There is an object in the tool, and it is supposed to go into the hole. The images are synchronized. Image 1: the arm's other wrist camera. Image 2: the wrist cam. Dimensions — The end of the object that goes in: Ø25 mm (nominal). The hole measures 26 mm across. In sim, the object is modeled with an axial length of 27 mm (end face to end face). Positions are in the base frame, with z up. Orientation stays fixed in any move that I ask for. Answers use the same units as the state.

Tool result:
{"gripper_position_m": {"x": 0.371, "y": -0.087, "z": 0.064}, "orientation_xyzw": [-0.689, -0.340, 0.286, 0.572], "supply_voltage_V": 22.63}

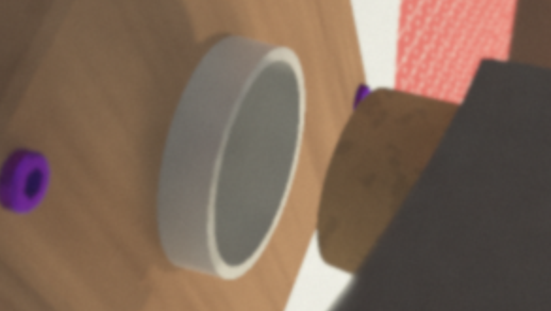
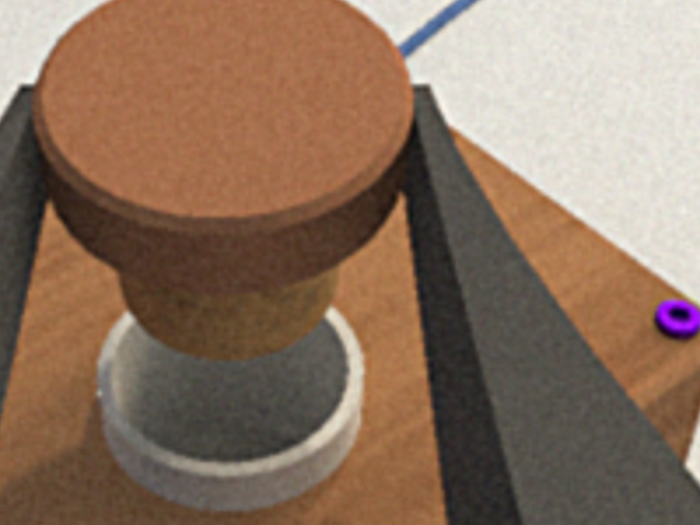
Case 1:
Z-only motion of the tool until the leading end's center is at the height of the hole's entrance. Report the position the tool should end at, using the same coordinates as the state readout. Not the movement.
{"x": 0.371, "y": -0.087, "z": 0.052}
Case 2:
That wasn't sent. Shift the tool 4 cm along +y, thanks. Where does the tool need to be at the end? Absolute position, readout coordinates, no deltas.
{"x": 0.371, "y": -0.047, "z": 0.064}
